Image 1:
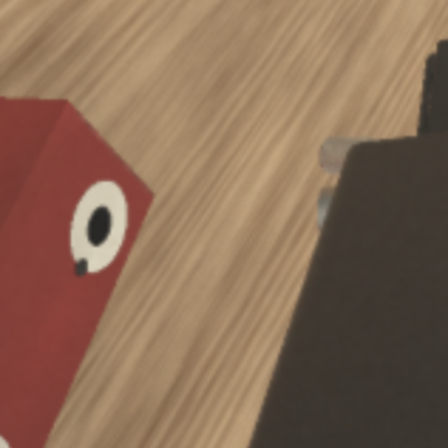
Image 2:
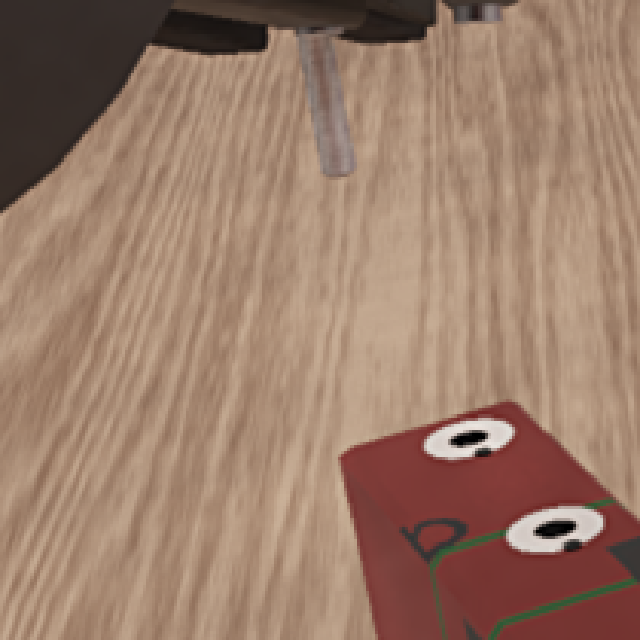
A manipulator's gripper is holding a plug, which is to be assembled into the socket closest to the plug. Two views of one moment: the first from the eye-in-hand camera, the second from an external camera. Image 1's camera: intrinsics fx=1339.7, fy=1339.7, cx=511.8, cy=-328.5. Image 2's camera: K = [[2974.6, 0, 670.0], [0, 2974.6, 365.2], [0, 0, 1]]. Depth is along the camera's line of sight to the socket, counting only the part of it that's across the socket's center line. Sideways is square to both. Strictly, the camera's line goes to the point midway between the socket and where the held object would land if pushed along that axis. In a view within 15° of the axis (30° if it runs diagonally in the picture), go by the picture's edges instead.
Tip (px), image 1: [324, 154]
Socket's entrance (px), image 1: [99, 225]
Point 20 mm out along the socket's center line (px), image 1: [238, 237]
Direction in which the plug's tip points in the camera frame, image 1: [-0.93, 0.08, 0.36]
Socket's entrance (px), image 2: [468, 438]
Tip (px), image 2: [339, 174]
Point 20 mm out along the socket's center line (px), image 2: [437, 275]
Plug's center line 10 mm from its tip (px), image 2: [323, 87]
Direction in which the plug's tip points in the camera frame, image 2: [0.13, 0.92, 0.36]
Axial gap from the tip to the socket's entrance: 32.0 mm
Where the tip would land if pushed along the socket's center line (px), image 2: [392, 435]
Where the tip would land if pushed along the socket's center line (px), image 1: [97, 141]
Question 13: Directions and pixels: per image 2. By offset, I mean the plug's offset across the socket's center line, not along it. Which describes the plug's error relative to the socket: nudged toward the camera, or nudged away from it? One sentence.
It's nudged away from the camera.
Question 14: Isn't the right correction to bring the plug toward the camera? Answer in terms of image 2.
Yes
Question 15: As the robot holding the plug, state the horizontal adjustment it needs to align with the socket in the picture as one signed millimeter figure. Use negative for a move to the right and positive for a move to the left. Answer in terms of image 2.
-8.4 mm
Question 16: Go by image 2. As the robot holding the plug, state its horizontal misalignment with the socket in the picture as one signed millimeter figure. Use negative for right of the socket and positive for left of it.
+8.4 mm
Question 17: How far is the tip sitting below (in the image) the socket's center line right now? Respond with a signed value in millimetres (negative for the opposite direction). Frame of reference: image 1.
-9.5
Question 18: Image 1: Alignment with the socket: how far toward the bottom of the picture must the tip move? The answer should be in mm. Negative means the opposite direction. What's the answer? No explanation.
9.5
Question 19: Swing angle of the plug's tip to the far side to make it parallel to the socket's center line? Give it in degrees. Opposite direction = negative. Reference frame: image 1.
1
